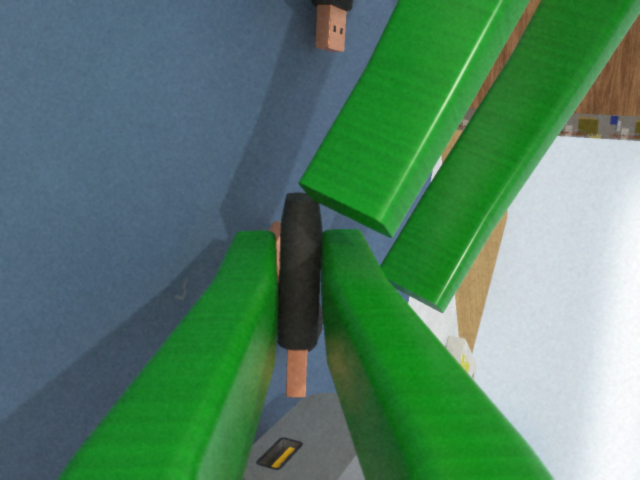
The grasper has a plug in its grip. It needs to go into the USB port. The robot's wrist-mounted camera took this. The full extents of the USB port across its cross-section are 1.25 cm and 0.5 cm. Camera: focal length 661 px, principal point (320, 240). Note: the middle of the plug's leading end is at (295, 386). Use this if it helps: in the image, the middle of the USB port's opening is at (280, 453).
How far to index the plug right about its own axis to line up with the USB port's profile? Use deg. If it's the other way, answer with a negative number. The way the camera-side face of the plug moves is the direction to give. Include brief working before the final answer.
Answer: Across its tip, its midline runs from (286, 386) to (305, 386)
Matched to the USB port, that would run from (287, 384) to (304, 388)
So it's rolled about 26° right
Answer: -26
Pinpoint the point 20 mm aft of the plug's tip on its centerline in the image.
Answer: (298, 305)
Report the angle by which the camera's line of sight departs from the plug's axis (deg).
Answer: 65
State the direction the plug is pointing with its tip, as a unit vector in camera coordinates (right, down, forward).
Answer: [-0.04, 0.97, 0.22]
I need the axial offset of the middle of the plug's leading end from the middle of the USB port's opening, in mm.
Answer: 17.3
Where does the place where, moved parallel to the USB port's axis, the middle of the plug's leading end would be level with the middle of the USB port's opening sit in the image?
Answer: (293, 452)
